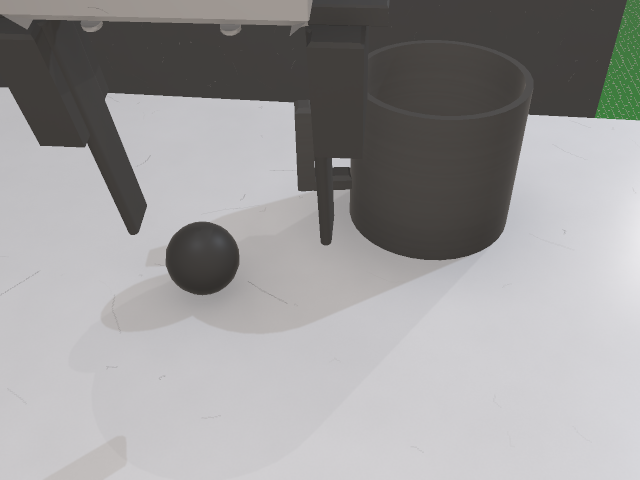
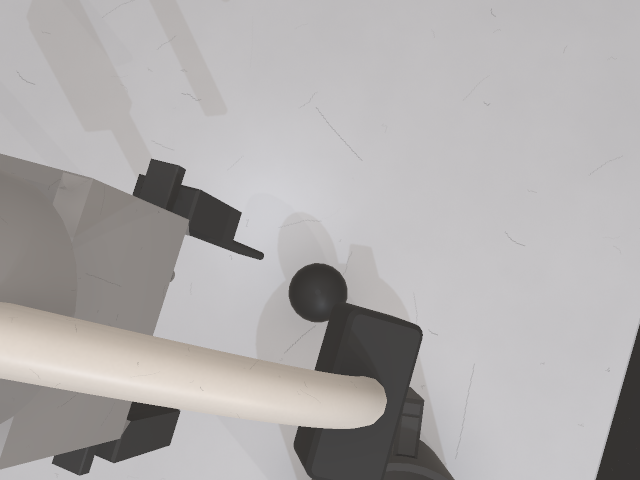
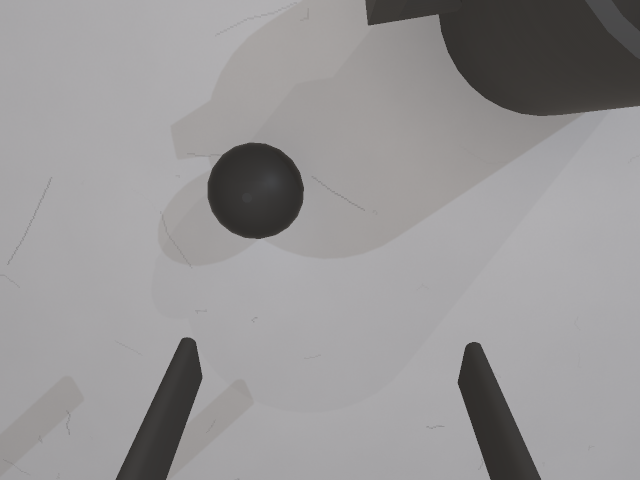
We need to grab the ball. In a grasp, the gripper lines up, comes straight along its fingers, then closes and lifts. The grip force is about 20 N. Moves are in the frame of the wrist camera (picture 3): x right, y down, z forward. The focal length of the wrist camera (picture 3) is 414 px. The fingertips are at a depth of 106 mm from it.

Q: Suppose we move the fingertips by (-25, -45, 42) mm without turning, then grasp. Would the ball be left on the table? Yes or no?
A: No

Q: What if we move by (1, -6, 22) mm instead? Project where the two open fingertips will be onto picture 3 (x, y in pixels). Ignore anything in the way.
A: (223, 319) and (438, 323)

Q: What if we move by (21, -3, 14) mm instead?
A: (285, 335) and (516, 339)

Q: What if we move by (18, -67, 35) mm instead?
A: (280, 134) and (477, 135)

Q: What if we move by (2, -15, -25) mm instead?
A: (171, 316) and (511, 322)

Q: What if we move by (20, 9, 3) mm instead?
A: (277, 387) and (530, 392)

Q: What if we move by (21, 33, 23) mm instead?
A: (288, 442) and (502, 447)

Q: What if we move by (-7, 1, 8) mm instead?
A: (184, 355) and (425, 359)
